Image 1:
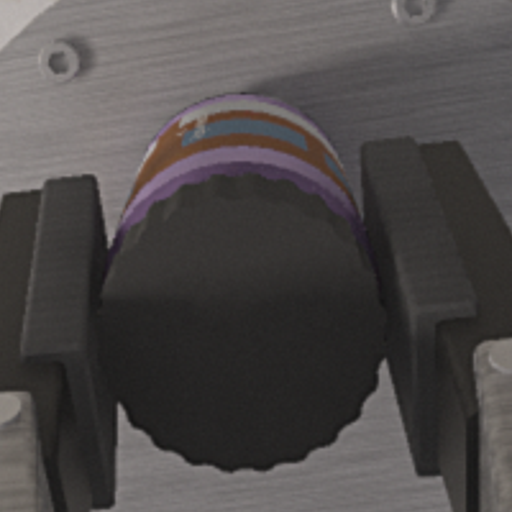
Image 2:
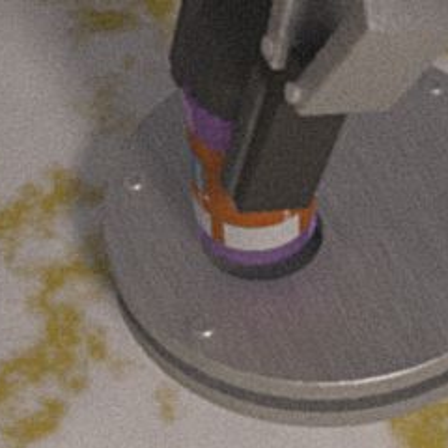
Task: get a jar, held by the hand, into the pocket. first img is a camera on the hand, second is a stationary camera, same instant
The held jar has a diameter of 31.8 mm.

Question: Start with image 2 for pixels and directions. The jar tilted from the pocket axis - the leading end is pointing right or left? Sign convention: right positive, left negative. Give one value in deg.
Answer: -0.5
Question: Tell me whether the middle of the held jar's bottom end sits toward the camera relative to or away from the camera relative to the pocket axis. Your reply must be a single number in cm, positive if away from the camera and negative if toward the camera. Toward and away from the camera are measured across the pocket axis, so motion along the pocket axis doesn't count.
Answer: 0.0
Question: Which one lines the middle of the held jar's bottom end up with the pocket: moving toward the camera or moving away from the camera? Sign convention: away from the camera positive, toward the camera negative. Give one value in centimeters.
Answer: 0.0
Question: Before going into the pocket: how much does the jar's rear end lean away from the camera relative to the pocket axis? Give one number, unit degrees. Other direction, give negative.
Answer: -1.5
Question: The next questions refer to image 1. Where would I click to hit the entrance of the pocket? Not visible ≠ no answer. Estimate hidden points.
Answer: (240, 198)
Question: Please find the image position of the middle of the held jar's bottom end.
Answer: (240, 196)
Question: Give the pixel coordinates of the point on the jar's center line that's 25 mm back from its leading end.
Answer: (240, 236)
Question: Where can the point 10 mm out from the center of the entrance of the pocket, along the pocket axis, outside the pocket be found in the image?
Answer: (242, 212)
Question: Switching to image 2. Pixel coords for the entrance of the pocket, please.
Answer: (261, 232)
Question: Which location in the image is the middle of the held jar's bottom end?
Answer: (256, 222)
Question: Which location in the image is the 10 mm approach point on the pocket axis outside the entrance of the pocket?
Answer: (260, 207)
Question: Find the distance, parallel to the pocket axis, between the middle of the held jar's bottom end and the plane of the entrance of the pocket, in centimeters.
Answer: 0.5 cm
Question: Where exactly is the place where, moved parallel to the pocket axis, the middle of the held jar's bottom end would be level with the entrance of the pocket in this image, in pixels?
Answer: (256, 234)
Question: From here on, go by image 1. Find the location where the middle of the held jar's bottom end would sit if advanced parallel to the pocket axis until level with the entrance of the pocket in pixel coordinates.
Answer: (239, 189)
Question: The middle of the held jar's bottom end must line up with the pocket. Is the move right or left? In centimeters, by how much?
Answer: 0.0 cm
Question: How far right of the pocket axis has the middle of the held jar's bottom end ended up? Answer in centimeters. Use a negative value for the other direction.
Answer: 0.0
